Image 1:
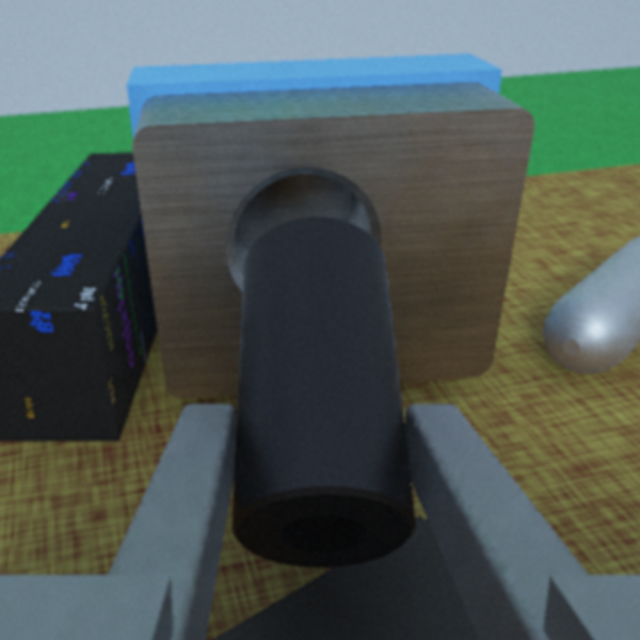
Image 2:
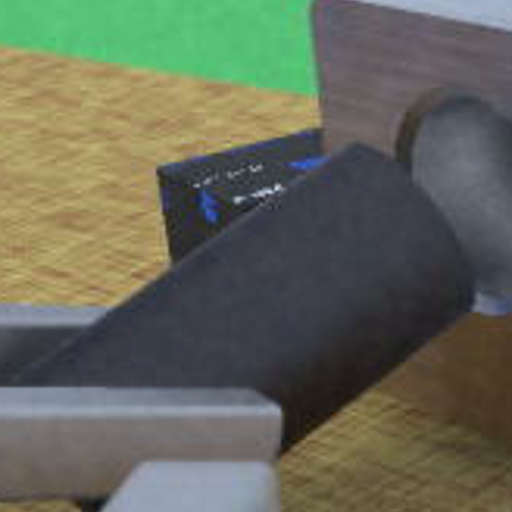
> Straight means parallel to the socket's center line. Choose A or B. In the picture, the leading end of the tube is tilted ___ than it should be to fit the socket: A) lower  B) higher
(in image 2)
B
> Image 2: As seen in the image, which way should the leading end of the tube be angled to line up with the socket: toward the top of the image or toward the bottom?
bottom
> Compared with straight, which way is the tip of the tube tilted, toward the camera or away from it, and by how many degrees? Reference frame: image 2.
Toward the camera, 14°
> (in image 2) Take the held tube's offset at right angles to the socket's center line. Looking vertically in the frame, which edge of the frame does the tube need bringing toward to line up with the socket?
The top edge
